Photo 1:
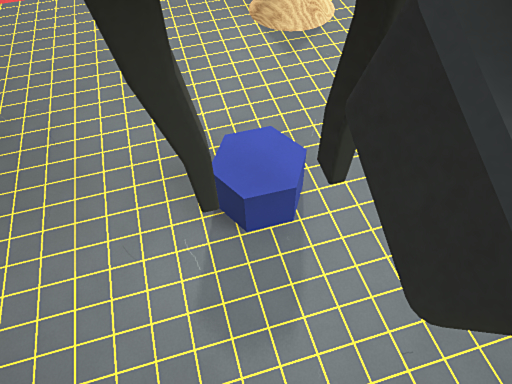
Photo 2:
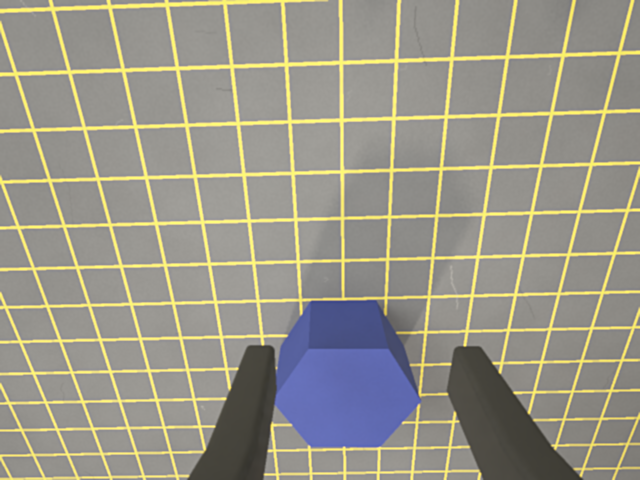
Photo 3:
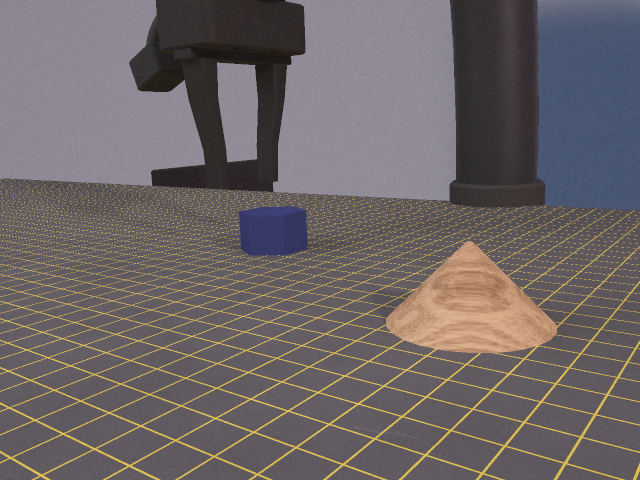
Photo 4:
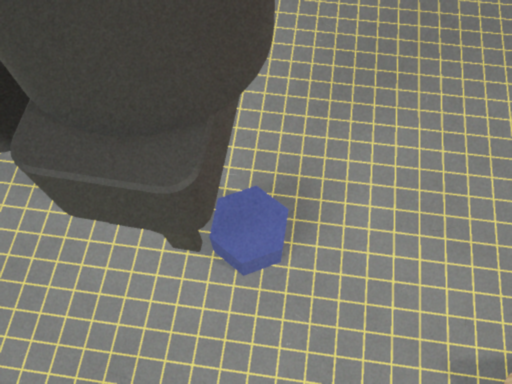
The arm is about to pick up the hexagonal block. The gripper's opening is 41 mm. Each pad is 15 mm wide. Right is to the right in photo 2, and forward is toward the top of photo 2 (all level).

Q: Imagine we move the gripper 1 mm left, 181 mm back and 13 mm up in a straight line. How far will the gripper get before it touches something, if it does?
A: All the way
